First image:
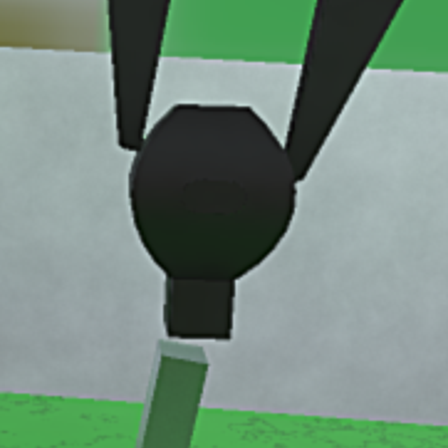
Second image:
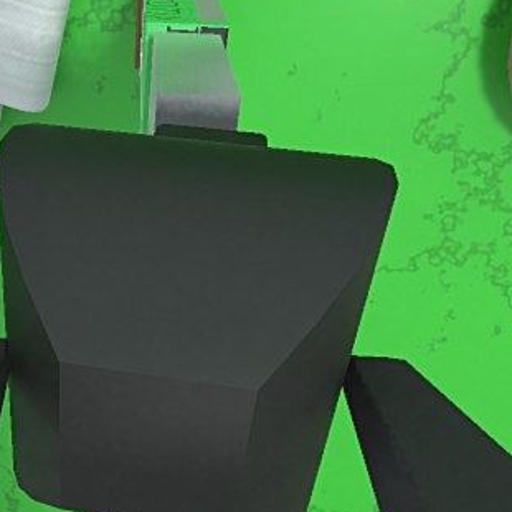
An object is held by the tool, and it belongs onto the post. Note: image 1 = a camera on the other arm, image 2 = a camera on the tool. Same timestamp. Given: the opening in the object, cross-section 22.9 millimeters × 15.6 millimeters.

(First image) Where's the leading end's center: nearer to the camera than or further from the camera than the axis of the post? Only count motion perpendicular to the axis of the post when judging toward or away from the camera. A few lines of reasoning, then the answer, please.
The first image: leading end at [195, 329], post at [182, 350]
The second image: leading end at [203, 200], post at [192, 155]
Let g be the gap along the axis, d the offset away from the first image's camera, and s the offset to the right in the first image
s ≈ 2.6 mm
In the first image it looks 7.3 mm out along the axis: 0.97 g + 0.23 d = 7.3
In the second image it looks 8.0 mm out along the axis: 0.37 g - 0.87 d + 0.33 s = 8.0
Solving: g = 8.6 mm, d = -4.5 mm
=> Nearer
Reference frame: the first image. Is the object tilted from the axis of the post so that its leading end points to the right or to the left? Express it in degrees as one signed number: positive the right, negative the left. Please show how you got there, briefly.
Leading end at [195, 329]
50 mm back along its center line: [206, 164]
If it were straight, that would be at [232, 167]
The difference has a component of 25.8 px to the left
At about 3.39 px/mm, that's 25.8 / 3.39 = 7.6 mm
Its tail end leans asin(7.6 / 50) = 9° that way, so its leading end points to the right
=> 9
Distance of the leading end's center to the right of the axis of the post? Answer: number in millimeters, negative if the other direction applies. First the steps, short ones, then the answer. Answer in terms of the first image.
Leading end at [195, 329], post at [182, 350]
Gap along the axis ≈ 8.6 mm
Pushed straight on, it lands at [189, 355]
Its miss has a component of 8.1 px to the right
Scale that way ≈ 3.17 px/mm
Offset = 8.1 / 3.17 = 2.6 mm
=> 2.6
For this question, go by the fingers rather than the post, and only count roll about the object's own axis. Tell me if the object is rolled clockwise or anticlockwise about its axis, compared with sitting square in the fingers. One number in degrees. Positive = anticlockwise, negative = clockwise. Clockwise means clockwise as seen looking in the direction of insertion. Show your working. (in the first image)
Across its leading end, its midline runs from [165, 328] to [226, 330]
Square in the fingers, that would run from [165, 328] to [226, 330]
So it's rolled about 0°
=> 0
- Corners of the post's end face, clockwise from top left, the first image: [158, 338], [202, 346], [209, 364], [161, 355]
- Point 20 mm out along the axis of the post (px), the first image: [196, 290]
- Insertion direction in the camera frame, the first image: [-0.18, 0.94, 0.29]
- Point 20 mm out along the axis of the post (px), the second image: [199, 201]
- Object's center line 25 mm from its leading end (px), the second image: [189, 267]
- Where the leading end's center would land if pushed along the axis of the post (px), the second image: [200, 180]
